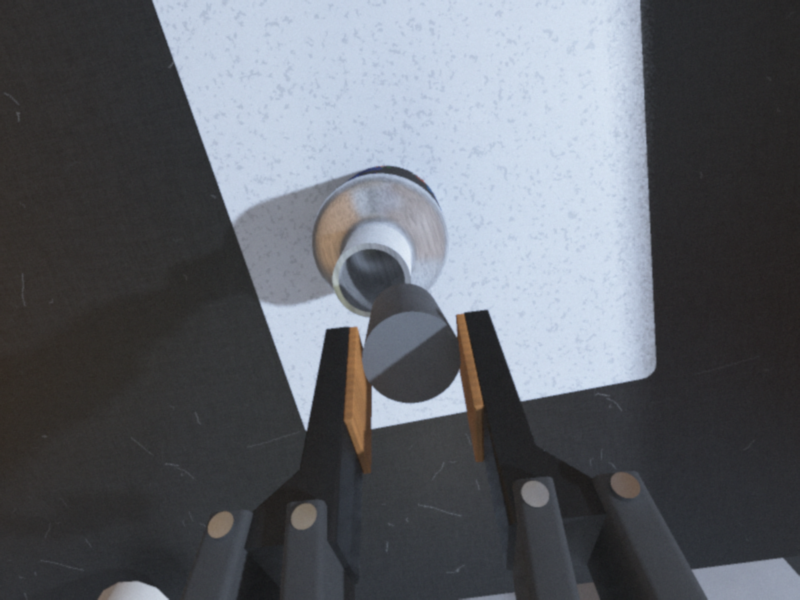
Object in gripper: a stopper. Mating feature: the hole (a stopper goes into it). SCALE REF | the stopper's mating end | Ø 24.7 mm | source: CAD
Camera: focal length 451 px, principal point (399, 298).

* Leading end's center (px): (404, 316)
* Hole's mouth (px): (371, 281)
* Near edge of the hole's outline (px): (375, 249)
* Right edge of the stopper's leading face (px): (438, 319)
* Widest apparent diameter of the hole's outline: 67 px
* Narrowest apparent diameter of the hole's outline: 63 px
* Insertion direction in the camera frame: [0.02, -0.34, 0.94]
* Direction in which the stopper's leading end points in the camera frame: [-0.04, -0.28, 0.96]
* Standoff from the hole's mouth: 2.1 cm
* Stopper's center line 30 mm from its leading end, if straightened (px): (404, 357)
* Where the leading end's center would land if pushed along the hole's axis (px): (405, 295)
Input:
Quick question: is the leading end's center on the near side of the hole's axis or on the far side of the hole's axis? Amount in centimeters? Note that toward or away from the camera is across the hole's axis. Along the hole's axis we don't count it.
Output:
Far side, 0.4 cm
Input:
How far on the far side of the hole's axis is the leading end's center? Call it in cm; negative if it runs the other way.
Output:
0.4
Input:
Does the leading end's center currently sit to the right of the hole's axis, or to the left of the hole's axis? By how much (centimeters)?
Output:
Right, 1.3 cm
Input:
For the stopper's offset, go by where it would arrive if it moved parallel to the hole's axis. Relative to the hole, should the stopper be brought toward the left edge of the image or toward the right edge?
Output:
It should be brought toward the left edge.
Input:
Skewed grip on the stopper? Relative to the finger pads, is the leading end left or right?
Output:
Left
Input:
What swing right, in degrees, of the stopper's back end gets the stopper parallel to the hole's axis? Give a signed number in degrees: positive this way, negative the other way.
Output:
-2.9
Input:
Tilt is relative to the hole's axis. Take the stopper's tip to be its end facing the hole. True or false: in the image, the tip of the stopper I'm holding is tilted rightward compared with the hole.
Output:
False
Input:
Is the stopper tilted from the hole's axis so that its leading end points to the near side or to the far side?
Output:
Far side
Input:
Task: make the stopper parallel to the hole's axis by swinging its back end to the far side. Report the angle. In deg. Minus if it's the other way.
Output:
3.9
